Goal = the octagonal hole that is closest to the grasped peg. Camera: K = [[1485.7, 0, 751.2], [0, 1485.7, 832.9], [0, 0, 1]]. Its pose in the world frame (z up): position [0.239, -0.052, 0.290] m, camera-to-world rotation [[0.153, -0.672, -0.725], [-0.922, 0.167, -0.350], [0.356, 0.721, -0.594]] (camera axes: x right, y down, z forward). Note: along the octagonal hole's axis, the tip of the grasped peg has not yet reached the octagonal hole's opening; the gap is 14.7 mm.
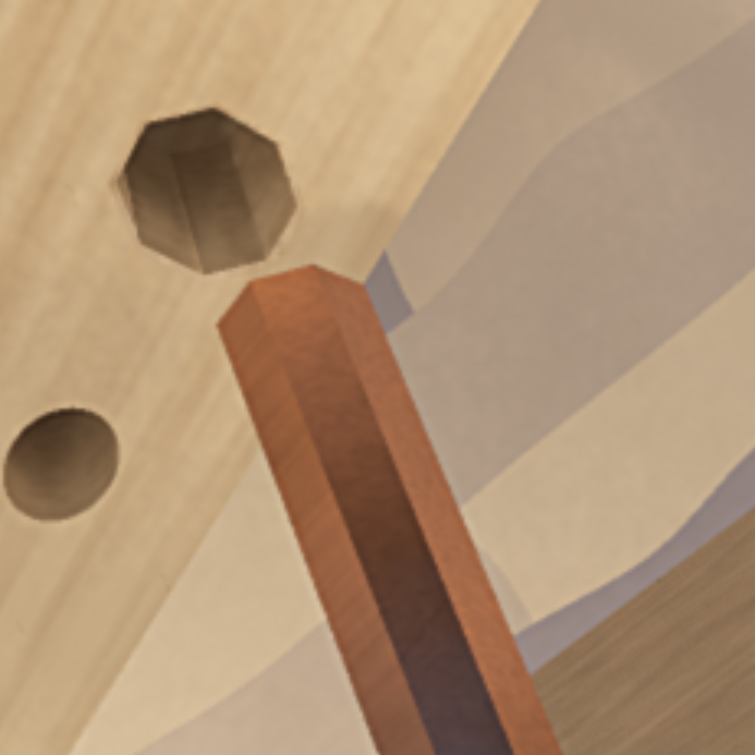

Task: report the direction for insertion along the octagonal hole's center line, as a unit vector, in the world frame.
[0.00, 0.00, -1.00]
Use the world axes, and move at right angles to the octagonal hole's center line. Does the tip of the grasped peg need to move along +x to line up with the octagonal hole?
Yes
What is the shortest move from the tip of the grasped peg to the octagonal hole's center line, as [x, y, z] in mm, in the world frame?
[5.2, 5.2, 0.0]
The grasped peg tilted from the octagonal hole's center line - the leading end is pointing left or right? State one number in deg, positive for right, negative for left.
-3.0
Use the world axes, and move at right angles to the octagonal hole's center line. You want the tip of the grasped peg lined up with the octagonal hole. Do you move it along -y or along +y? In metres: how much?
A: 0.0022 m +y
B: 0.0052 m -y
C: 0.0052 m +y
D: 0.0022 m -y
C
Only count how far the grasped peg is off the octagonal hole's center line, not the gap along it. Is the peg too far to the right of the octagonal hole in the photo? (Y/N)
Y
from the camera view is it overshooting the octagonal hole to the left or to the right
to the right
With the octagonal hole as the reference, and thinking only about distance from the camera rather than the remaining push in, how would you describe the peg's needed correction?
Closer to the camera
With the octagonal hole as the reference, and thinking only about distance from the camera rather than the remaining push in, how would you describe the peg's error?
Further from the camera than the target
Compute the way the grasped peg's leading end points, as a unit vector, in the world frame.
[0.29, 0.11, -0.95]
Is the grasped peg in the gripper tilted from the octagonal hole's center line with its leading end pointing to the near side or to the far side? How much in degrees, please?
Near side, 17.8°
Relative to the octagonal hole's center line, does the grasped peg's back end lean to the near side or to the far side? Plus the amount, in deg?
Far side, 17.8°
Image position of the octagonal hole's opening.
[210, 197]
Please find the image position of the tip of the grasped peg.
[297, 325]
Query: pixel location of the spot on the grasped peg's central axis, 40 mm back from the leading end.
[440, 683]
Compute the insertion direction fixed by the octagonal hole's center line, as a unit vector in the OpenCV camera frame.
[-0.36, -0.72, 0.59]
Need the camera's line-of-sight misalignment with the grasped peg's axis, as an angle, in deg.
48.3°
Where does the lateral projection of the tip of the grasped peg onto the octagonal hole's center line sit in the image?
[233, 274]
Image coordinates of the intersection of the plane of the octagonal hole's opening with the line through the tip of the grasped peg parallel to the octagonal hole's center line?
[271, 248]
